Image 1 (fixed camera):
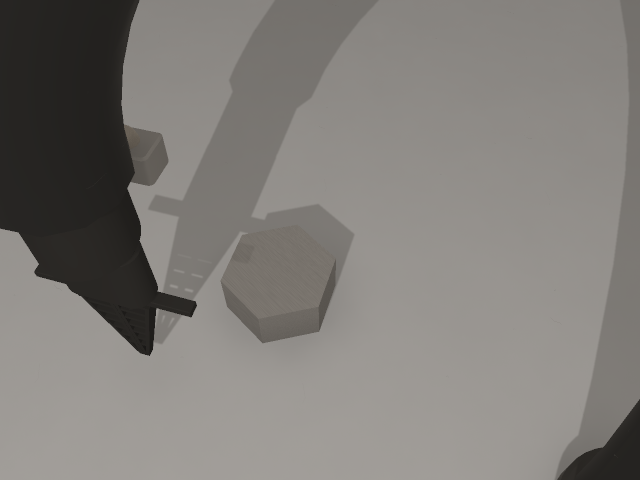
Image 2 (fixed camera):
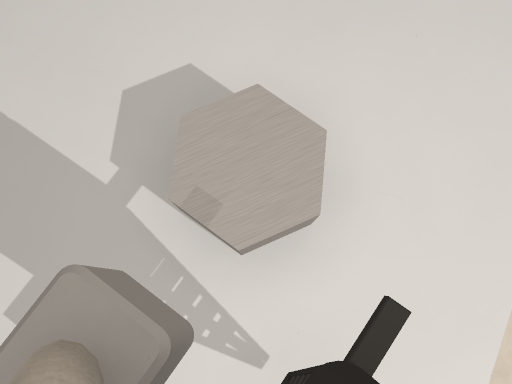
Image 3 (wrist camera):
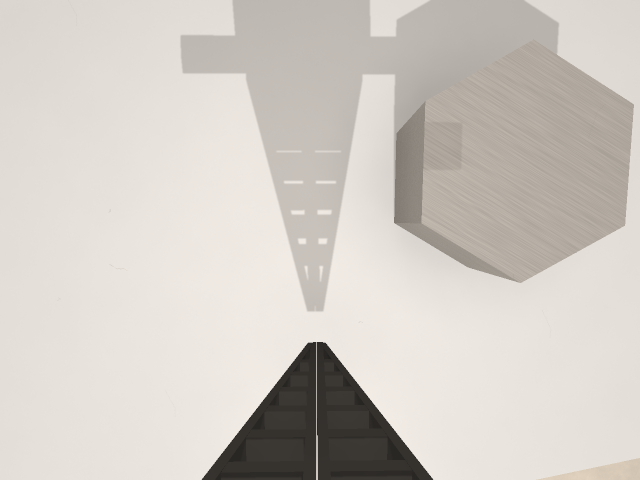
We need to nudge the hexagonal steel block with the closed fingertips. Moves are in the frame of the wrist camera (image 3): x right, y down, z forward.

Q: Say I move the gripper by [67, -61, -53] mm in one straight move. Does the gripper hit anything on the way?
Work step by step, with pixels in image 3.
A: Path of the gripper's tip: [316, 348] to [553, 200]
Height above the table: 13 mm to 63 mm
Nothing is in the way.
Answer: No
